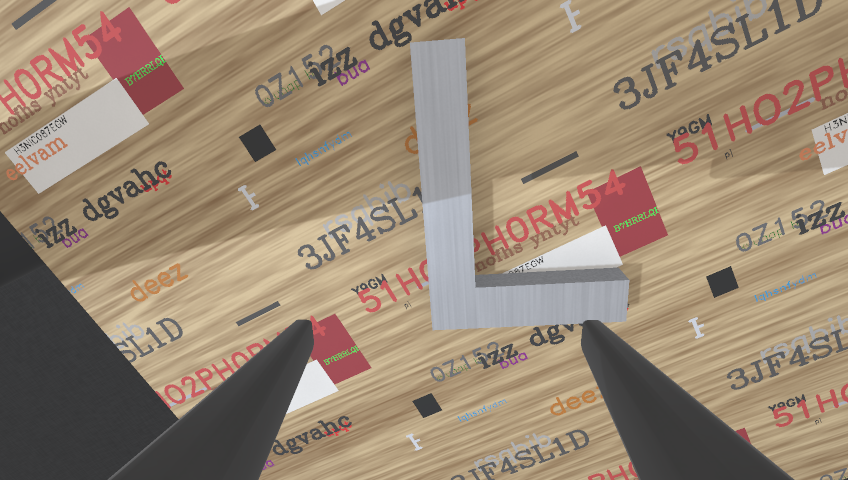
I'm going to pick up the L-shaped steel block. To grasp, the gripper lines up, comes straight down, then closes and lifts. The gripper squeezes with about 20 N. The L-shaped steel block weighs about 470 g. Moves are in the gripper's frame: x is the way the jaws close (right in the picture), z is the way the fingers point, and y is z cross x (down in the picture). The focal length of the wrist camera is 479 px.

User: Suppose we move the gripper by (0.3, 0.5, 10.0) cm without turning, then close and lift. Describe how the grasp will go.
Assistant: It's held firmly, and lifts cleanly.
